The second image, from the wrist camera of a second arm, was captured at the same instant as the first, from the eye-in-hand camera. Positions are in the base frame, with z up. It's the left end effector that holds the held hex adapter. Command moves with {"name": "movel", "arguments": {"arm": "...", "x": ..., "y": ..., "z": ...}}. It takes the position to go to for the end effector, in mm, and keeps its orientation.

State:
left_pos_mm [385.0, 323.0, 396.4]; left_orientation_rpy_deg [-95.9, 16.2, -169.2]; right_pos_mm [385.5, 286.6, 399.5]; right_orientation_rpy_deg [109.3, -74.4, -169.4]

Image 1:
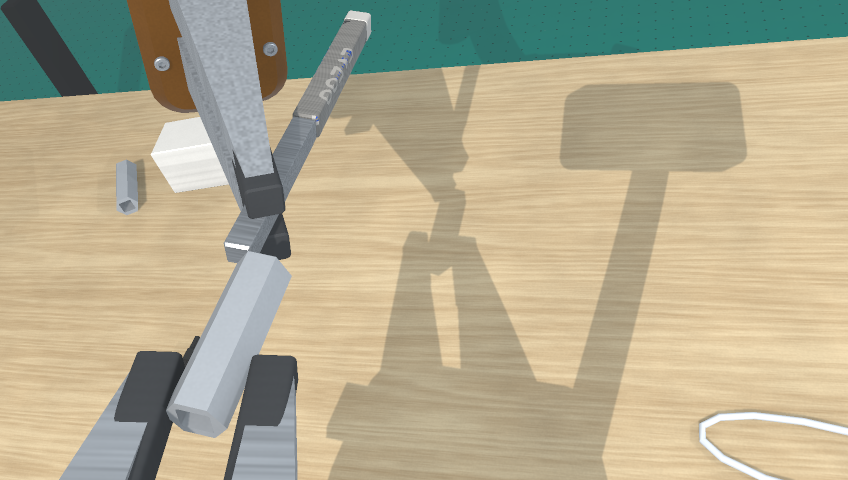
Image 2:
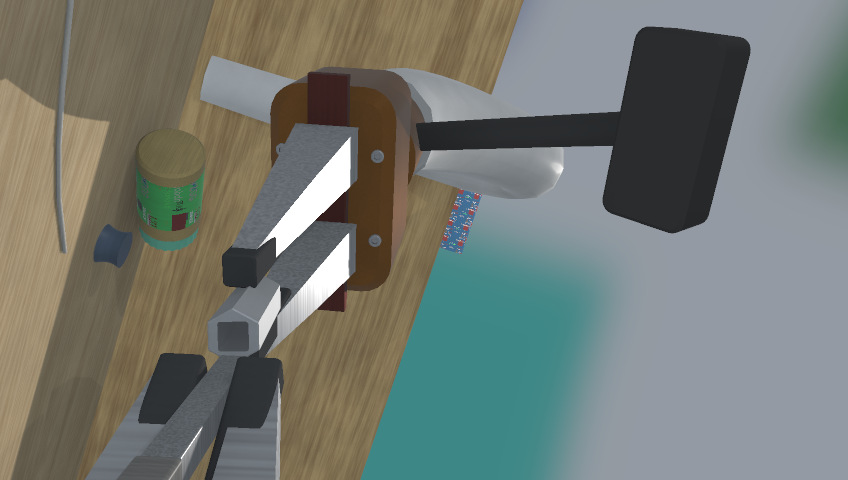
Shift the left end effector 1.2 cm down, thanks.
{"name": "movel", "arguments": {"arm": "left", "x": 385.0, "y": 323.0, "z": 384.4}}
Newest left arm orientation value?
[-95.9, 16.2, -169.2]
